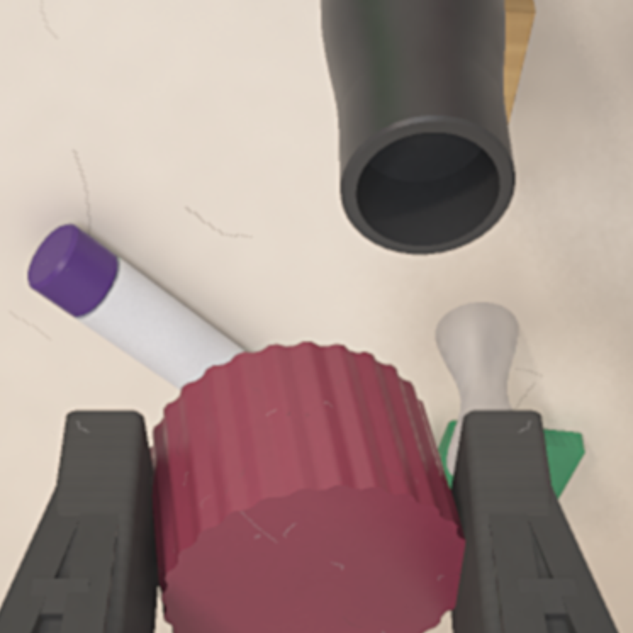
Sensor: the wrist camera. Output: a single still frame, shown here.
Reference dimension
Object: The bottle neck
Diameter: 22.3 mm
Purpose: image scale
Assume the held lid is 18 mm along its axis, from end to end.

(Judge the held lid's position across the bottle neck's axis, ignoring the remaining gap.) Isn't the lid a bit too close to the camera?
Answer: Yes

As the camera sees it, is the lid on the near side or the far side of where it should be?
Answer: the near side

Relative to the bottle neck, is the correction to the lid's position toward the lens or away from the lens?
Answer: Away from the lens

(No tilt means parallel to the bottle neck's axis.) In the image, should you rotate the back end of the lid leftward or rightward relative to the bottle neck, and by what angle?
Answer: Leftward, 8.9°

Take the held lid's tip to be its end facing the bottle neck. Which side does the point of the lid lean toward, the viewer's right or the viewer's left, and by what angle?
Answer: The viewer's left, 8.9°

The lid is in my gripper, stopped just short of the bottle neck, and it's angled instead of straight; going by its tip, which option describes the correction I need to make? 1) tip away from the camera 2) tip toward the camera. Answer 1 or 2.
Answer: 2

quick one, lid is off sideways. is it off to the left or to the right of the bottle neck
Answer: to the left
